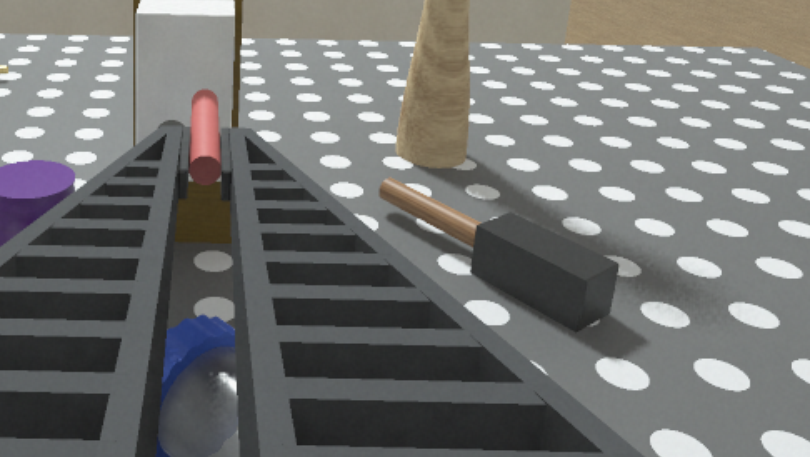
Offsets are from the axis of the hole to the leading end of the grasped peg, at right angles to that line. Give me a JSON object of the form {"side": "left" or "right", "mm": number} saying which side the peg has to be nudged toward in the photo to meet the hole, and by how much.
{"side": "left", "mm": 7.6}
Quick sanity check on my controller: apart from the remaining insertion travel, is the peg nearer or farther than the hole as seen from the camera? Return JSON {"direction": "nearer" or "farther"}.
{"direction": "nearer"}
